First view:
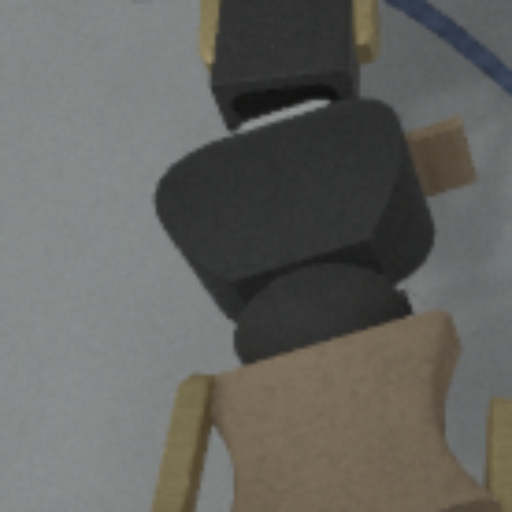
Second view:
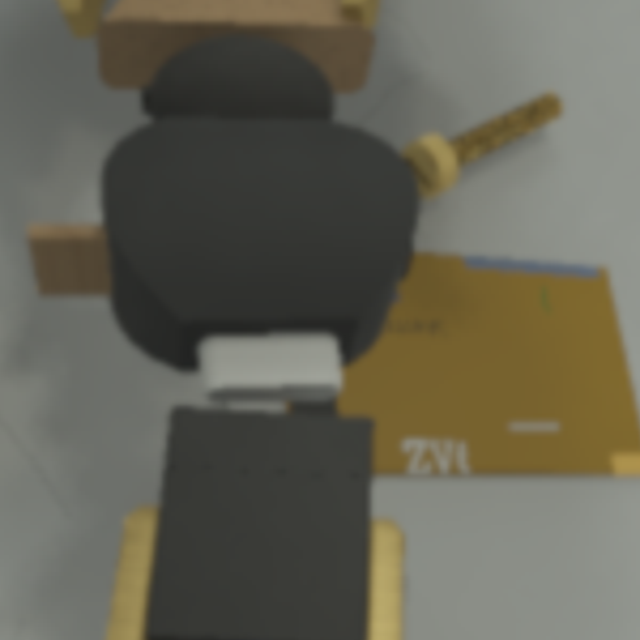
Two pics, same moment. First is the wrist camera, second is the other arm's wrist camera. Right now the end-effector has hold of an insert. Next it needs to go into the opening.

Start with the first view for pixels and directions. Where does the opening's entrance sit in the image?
(285, 102)
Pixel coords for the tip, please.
(285, 120)
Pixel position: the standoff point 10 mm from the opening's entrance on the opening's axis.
(282, 150)
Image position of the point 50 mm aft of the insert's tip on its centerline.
(332, 403)
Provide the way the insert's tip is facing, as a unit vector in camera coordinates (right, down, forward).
[-0.19, -0.82, 0.54]
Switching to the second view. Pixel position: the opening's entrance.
(273, 431)
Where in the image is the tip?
(273, 394)
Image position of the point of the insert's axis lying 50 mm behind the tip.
(234, 27)
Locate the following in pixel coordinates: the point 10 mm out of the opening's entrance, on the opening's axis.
(280, 347)
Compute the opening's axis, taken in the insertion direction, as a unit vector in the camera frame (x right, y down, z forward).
[-0.04, 0.93, -0.37]
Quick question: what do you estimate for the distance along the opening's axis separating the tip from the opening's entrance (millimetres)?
4.2 mm
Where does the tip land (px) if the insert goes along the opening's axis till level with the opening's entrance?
(270, 429)
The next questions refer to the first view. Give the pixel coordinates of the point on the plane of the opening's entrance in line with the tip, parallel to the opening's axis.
(287, 100)
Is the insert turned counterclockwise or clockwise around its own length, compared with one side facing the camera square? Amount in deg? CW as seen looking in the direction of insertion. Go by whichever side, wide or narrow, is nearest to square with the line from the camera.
Counterclockwise, 13°
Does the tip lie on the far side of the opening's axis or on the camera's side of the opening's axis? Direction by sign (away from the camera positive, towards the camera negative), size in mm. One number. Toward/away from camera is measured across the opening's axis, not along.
-0.3
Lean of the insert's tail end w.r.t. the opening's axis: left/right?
Right
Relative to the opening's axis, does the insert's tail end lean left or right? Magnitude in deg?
Right, 9°
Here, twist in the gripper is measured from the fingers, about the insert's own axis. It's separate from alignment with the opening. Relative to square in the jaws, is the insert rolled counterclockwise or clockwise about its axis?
Counterclockwise
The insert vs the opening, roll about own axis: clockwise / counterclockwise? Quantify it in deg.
Counterclockwise, 6°
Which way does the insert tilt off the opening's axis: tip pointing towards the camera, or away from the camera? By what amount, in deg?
Away, 3°
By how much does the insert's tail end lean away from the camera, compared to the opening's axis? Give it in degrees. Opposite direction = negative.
-3
